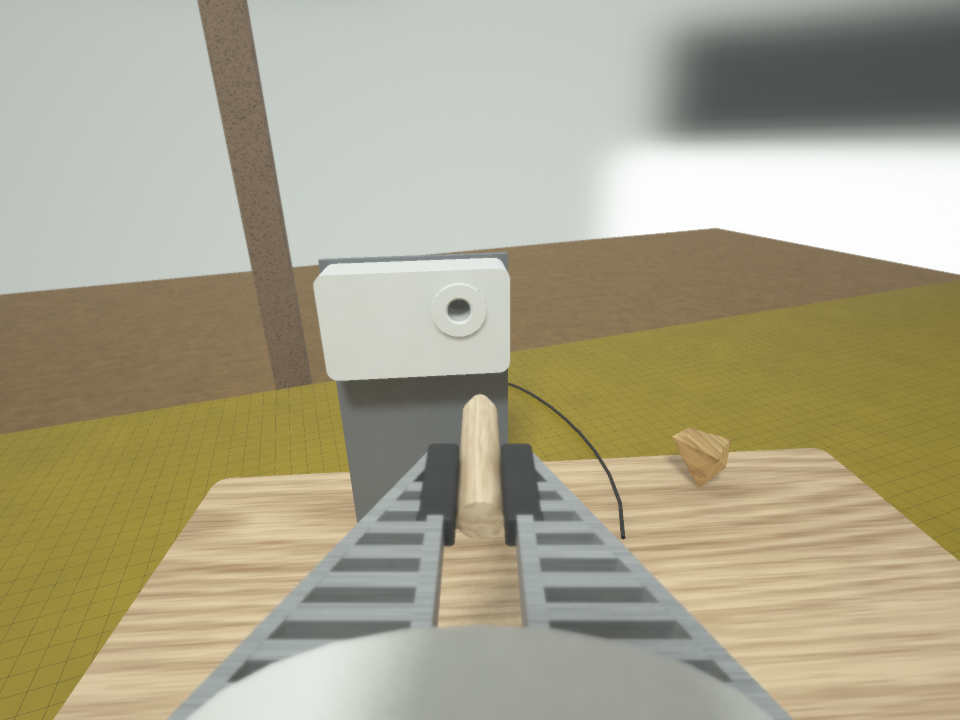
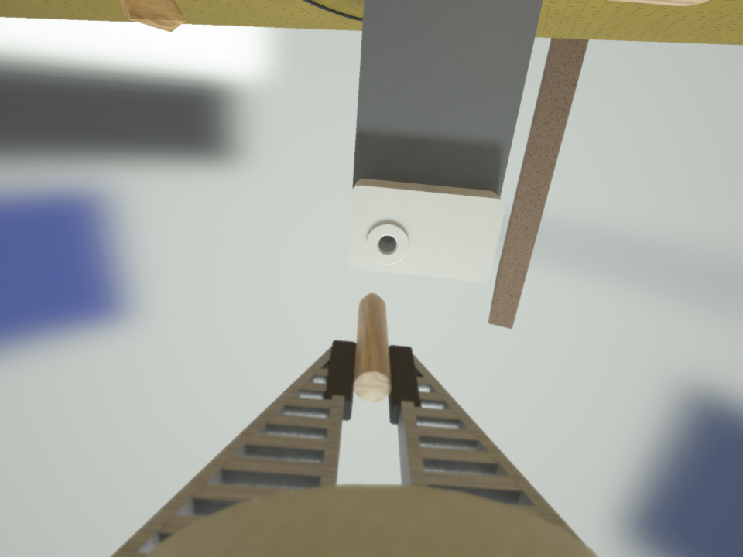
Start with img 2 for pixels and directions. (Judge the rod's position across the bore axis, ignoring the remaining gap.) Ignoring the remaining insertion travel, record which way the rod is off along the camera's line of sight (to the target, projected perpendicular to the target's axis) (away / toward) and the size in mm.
Toward, 4 mm
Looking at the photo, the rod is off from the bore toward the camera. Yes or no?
Yes
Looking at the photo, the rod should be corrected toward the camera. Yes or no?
No
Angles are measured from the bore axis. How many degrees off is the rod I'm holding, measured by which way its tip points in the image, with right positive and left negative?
-4°
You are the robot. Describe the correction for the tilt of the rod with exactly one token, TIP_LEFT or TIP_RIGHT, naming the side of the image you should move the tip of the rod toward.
TIP_RIGHT
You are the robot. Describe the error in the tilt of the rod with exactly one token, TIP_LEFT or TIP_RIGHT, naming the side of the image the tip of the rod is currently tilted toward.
TIP_LEFT
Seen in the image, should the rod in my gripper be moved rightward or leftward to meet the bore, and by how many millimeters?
Rightward, 4 mm
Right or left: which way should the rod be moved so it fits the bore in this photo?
right
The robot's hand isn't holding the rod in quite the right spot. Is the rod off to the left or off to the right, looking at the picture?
It's off to the left.
